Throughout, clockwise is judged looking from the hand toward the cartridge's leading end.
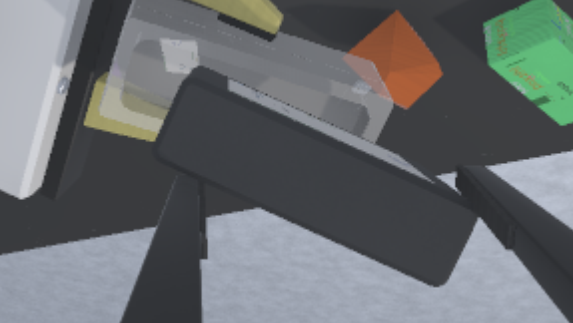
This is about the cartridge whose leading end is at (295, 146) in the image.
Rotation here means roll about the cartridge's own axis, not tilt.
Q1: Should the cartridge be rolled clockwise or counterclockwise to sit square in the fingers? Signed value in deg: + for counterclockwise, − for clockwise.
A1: 26
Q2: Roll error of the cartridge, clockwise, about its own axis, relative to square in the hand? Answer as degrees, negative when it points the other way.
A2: 26
